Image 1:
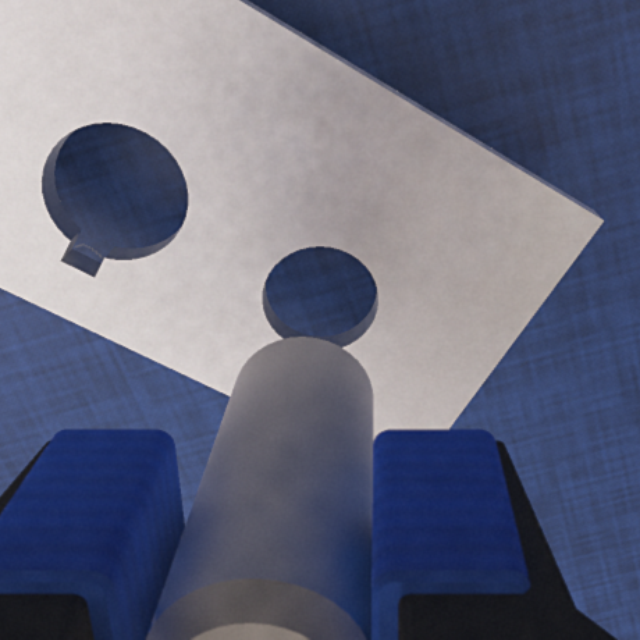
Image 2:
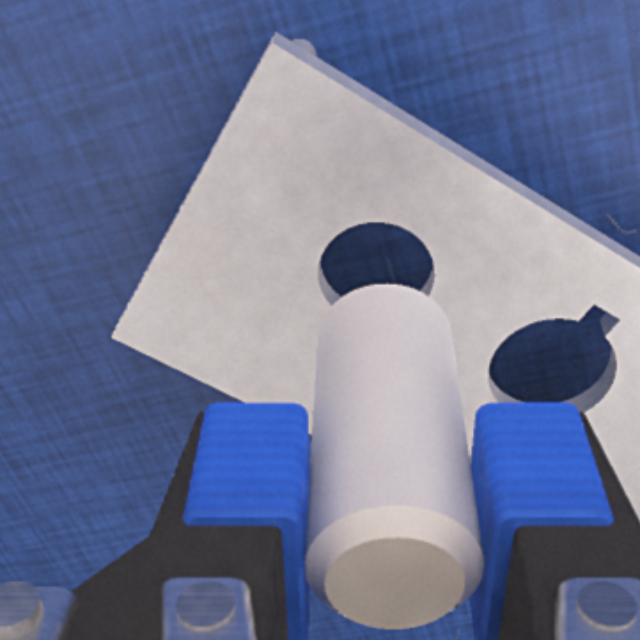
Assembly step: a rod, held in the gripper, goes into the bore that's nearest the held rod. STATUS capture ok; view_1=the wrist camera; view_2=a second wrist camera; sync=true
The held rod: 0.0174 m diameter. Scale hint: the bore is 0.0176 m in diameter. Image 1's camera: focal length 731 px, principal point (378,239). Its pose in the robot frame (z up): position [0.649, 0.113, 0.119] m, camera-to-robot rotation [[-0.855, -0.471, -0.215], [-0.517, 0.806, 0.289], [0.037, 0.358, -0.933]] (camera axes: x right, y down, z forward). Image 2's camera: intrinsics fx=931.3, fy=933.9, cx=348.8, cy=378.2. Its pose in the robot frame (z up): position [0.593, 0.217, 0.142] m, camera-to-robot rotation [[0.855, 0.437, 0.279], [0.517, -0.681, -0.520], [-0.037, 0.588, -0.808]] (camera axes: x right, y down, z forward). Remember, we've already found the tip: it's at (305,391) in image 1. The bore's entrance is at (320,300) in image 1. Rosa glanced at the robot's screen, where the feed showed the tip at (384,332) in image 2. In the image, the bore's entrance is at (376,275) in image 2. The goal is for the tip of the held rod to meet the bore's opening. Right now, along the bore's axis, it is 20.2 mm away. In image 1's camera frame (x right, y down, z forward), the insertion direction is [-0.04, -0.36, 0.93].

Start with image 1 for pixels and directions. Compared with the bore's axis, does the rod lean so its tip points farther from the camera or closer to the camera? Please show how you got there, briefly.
Tip at (305,391)
30 mm back along its center line: (275,570)
If it were straight, that would be at (286,578)
The difference has a component of 7.0 px closer to the camera
At about 8.73 px/mm, that's 7.0 / 8.73 = 0.8 mm
Its back end leans asin(0.8 / 30) = 2° that way, so its tip points farther from the camera
Answer: farther
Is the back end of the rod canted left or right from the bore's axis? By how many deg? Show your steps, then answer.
Tip at (305,391)
30 mm back along its center line: (275,570)
If it were straight, that would be at (286,578)
The difference has a component of 11.9 px left
At about 11.39 px/mm, that's 11.9 / 11.39 = 1.0 mm
Its back end leans asin(1.0 / 30) = 2° that way, so its tip points right
Answer: 2° left
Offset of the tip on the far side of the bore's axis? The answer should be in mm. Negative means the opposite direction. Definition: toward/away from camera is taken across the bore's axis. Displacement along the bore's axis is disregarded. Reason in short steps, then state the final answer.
Image 1: tip at (305,391), bore at (320,300)
Image 2: tip at (384,332), bore at (376,275)
Let g be the gap along the axis, d the offset away from image 1's camera, and s the offset to the right in image 1
s ≈ -0.9 mm
In image 1 it looks 11.6 mm out along the axis: 0.44 g + 0.9 d + 0.01 s = 11.6
In image 2 it looks 7.4 mm out along the axis: 0.5 g - 0.86 d - 0.09 s = 7.4
Solving: g = 20.0 mm, d = 3.1 mm
Answer: 3.1
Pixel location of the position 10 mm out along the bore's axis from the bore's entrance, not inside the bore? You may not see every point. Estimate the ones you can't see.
(317,331)
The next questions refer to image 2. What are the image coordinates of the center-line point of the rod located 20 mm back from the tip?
(388,433)
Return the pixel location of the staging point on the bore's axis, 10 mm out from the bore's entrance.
(375,310)
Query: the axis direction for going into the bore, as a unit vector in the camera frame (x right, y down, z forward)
[0.04, -0.59, 0.81]
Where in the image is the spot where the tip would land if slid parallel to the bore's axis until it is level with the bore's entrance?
(385,257)
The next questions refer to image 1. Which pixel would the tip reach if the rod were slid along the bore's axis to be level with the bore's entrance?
(312,318)
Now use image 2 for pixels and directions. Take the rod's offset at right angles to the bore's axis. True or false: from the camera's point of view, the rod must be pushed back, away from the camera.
True
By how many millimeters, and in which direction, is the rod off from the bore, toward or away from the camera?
3.0 mm toward the camera
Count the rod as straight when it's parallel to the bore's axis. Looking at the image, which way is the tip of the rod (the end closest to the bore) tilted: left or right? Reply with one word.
left
